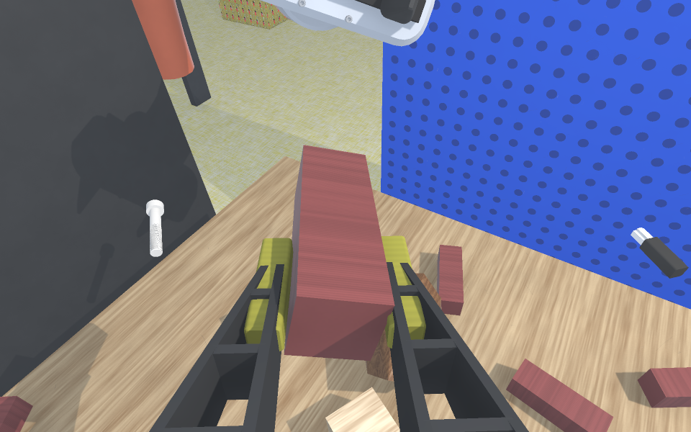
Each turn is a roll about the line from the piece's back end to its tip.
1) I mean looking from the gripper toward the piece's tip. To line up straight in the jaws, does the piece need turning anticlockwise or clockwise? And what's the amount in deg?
12° anticlockwise

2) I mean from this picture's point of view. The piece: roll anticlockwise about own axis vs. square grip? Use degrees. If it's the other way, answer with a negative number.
-12

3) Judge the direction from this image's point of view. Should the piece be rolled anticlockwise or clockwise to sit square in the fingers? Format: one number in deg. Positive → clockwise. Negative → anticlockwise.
-12

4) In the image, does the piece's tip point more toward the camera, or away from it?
away

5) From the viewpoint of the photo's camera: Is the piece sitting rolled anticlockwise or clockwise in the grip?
clockwise
